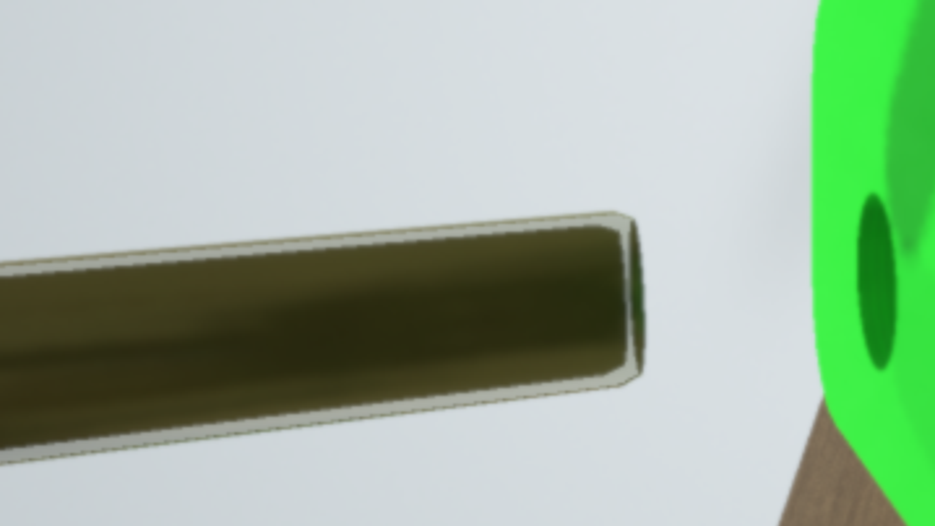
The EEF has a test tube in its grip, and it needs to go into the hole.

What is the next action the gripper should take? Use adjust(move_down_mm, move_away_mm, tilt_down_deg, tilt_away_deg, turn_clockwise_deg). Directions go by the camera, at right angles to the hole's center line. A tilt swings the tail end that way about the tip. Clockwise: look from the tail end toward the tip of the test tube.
adjust(0.1, 0.1, -2, 1, 0)
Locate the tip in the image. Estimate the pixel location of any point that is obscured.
(636,295)
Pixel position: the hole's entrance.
(875,280)
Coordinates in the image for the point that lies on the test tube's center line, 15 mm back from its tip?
(315,329)
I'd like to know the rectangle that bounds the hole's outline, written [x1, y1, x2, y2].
[856, 191, 897, 370]
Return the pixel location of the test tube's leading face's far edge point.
(629,296)
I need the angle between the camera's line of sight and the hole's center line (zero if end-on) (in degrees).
77.0
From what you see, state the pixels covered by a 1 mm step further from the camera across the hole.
4.1
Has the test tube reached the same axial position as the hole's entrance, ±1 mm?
No
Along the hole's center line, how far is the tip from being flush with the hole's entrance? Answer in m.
0.0127 m
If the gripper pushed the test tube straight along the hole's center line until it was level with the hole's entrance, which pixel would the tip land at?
(876,278)
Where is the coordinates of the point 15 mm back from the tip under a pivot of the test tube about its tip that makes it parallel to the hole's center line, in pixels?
(316,319)
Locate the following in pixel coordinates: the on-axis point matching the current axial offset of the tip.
(636,298)
